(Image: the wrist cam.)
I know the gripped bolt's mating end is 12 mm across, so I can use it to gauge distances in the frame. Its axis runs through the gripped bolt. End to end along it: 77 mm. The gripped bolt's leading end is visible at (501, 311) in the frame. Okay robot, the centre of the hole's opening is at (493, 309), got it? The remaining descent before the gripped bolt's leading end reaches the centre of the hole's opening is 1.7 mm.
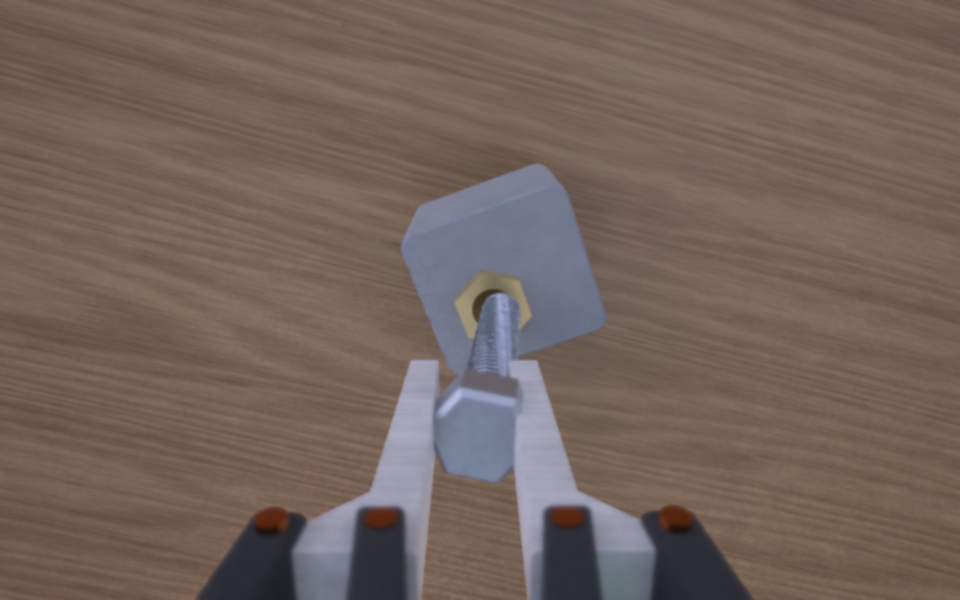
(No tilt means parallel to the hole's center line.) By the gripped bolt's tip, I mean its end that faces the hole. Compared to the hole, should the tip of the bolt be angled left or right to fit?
Left.
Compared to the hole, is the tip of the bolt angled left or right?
Right.
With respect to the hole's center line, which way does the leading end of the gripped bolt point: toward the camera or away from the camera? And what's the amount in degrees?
1 degree away
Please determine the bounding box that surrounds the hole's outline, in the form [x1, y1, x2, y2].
[471, 288, 515, 329]
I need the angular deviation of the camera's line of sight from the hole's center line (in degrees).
19
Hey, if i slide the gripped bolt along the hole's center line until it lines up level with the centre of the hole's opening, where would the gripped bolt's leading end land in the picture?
(501, 309)
